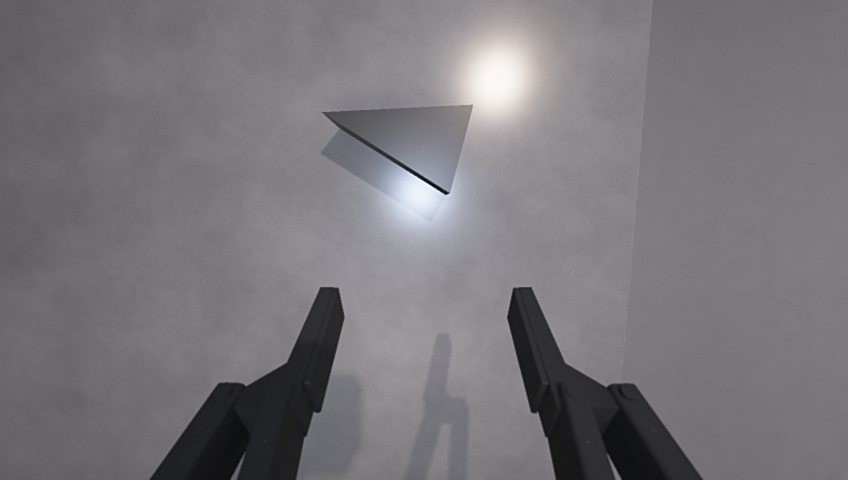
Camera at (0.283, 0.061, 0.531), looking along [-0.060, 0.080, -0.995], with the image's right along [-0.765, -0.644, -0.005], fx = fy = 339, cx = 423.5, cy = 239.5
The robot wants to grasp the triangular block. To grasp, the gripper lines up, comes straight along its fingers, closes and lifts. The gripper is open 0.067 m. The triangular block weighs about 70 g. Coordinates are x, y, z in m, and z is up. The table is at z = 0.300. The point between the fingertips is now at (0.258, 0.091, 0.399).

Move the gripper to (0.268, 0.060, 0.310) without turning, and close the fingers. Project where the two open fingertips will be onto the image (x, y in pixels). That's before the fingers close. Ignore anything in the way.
(393, 219) and (496, 219)

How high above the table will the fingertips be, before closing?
0.010 m

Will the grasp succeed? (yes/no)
no

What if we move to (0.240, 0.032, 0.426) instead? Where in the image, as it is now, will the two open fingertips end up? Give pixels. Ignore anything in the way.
(483, 223) and (701, 223)

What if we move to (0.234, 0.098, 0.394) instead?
(379, 349) and (539, 349)
